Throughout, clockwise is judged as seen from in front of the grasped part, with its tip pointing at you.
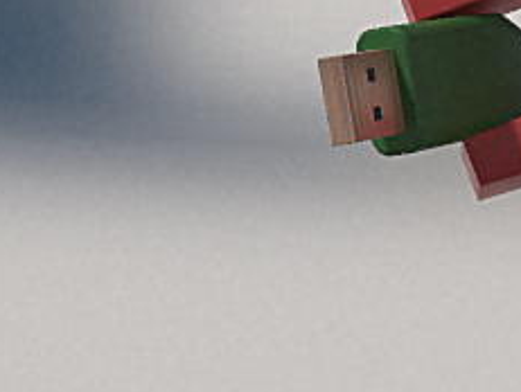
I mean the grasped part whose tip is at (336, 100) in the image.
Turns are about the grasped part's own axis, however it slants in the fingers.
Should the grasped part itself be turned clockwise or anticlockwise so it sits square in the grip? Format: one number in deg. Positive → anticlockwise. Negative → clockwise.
16.0
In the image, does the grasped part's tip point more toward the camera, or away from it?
toward
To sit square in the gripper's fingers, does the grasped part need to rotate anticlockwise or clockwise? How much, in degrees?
anticlockwise, 16.0 deg
